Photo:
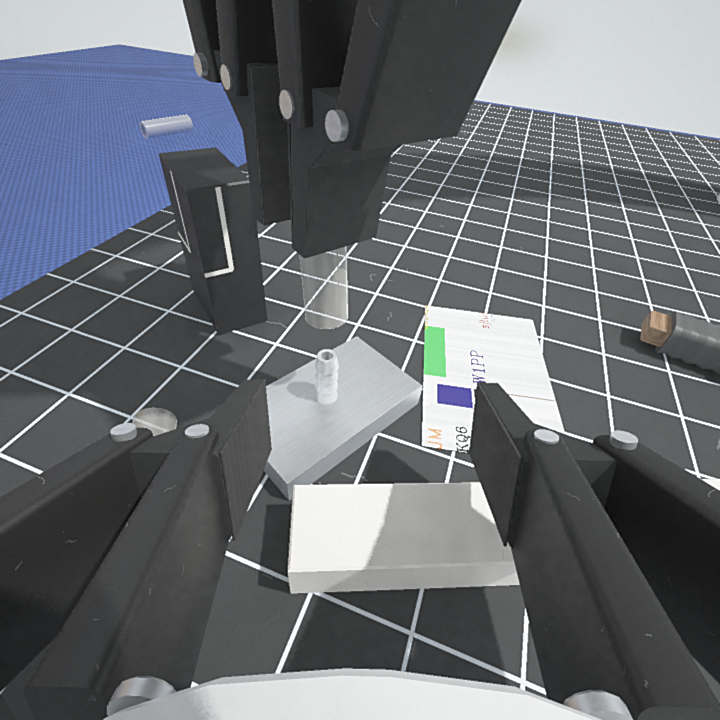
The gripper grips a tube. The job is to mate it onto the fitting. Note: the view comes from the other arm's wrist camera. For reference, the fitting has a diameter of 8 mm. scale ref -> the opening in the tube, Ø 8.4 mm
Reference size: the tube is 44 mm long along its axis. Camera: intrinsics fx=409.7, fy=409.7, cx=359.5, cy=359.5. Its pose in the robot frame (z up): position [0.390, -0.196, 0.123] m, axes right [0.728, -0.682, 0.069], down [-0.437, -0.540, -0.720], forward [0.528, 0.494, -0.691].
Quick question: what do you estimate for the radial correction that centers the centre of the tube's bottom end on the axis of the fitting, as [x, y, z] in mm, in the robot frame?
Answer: [-3.4, -4.3, 0.0]
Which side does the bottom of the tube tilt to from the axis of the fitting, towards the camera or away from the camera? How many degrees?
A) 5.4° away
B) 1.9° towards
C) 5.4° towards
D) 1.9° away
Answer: C
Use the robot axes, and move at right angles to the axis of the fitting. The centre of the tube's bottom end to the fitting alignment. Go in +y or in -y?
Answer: -y
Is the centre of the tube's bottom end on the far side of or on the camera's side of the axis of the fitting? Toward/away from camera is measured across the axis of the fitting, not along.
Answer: far side
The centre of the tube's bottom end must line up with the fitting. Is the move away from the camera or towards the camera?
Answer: towards
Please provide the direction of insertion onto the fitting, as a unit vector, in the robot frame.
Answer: [0.00, 0.00, -1.00]
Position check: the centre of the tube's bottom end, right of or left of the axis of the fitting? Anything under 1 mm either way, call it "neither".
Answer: neither
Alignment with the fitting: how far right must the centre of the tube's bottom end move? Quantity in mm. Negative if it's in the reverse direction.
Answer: 0.2
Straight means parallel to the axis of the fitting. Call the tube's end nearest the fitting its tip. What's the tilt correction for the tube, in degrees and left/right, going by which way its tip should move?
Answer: 3.7° left
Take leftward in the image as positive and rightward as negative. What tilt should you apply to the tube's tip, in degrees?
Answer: 3.7°
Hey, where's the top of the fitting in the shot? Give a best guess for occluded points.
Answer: (326, 355)
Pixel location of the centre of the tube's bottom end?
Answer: (326, 317)
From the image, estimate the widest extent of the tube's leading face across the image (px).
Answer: 42
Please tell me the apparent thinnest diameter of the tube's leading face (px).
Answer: 23
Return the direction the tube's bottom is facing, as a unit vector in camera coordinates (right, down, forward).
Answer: [0.00, 0.78, 0.62]
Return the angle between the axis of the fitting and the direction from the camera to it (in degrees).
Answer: 46.6
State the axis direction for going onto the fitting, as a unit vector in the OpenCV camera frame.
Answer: [-0.07, 0.72, 0.69]
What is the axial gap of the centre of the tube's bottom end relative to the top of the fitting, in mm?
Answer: 11.4
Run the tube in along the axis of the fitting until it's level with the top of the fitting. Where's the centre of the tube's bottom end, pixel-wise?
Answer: (326, 344)
